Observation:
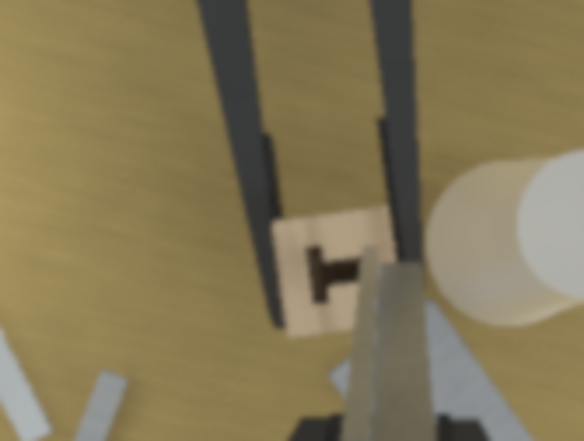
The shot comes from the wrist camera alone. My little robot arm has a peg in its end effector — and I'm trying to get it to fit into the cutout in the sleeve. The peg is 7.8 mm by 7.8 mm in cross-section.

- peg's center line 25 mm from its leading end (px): (391, 319)
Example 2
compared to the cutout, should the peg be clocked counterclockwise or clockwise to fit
counterclockwise
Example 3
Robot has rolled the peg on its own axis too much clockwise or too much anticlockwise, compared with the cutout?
clockwise
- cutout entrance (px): (337, 272)
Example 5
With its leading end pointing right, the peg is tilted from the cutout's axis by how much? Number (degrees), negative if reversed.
-0.3
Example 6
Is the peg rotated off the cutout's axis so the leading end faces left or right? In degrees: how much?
0.3° left
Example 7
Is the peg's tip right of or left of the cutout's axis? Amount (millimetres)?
7 mm right
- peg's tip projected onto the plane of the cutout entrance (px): (392, 274)
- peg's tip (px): (392, 273)
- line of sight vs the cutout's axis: 2.9°
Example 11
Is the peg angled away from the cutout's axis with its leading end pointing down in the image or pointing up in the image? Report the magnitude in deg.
13.5° up
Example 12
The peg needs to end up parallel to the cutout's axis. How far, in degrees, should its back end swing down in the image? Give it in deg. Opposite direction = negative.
-13.5
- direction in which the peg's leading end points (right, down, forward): [0.00, -0.29, 0.96]
